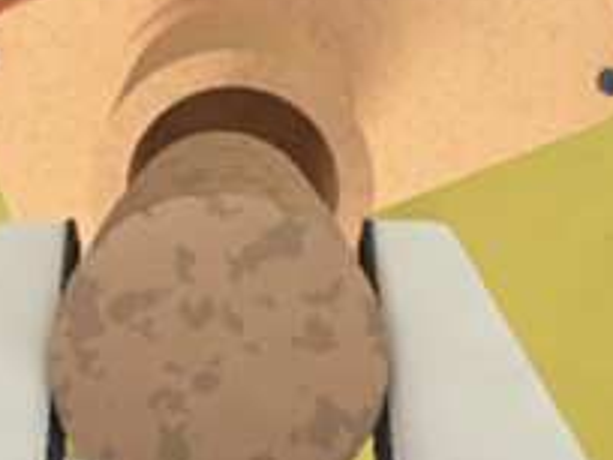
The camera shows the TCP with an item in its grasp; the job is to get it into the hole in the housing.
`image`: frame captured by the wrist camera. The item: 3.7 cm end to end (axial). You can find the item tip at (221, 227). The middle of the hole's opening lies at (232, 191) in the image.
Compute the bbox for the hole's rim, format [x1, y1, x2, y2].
[125, 85, 339, 294]
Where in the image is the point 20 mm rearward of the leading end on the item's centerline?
(219, 288)
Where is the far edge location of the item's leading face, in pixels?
(222, 322)
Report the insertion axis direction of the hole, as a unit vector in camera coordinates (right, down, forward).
[0.00, -0.11, 0.99]
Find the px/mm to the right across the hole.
9.0
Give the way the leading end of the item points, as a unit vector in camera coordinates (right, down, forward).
[0.01, -0.07, 1.00]
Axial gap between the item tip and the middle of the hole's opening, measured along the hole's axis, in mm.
8.1 mm
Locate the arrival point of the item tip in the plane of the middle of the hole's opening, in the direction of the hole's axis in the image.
(221, 204)
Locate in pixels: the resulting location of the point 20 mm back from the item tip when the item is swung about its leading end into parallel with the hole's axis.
(220, 299)
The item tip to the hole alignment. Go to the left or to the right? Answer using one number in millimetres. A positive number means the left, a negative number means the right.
-1.3
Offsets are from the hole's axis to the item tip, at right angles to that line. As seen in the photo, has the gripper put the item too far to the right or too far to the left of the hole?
It has put it too far to the left.
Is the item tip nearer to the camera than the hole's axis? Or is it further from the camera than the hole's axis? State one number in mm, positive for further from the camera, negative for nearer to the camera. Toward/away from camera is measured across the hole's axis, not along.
1.6
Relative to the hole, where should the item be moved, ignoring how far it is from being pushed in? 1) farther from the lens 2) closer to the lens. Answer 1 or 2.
2
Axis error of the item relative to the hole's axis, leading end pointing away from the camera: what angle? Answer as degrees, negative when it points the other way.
3
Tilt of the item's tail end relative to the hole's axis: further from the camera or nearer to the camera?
nearer
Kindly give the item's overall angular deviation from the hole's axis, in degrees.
3
